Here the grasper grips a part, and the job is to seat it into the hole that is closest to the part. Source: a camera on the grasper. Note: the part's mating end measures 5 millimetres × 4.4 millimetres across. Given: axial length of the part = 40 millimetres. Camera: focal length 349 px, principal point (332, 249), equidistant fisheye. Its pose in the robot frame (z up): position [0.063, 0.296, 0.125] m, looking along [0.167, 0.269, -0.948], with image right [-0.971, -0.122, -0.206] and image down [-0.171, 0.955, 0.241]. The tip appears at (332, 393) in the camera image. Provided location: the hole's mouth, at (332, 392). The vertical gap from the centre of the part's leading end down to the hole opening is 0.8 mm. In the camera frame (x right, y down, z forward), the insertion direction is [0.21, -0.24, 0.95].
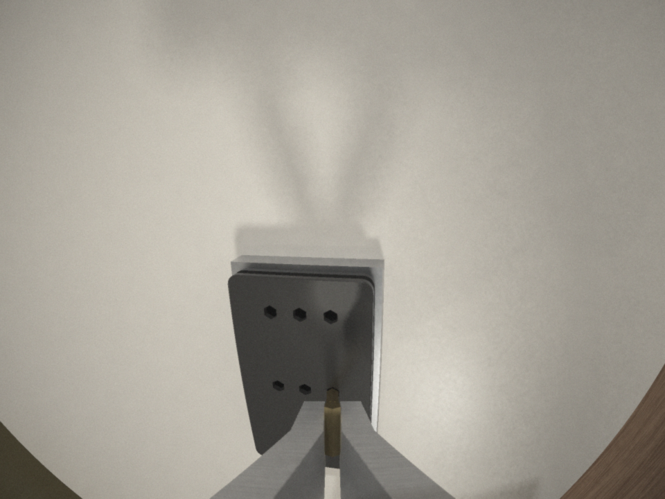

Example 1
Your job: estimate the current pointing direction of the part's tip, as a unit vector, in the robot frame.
[0.17, 0.27, -0.95]

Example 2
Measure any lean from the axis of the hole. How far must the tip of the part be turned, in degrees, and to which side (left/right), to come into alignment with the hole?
7 degrees, right

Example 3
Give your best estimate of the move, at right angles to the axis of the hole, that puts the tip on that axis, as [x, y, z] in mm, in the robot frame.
[0.0, 0.0, 0.0]

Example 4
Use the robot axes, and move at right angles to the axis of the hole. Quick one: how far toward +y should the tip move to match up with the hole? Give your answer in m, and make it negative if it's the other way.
0.0000

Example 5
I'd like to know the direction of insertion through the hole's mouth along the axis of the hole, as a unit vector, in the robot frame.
[0.00, 0.00, -1.00]
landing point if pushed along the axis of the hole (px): (332, 392)
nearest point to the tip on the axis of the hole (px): (332, 394)

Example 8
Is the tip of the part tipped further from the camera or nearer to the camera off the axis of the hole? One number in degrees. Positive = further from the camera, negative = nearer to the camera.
17

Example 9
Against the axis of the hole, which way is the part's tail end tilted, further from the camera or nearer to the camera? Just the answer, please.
nearer
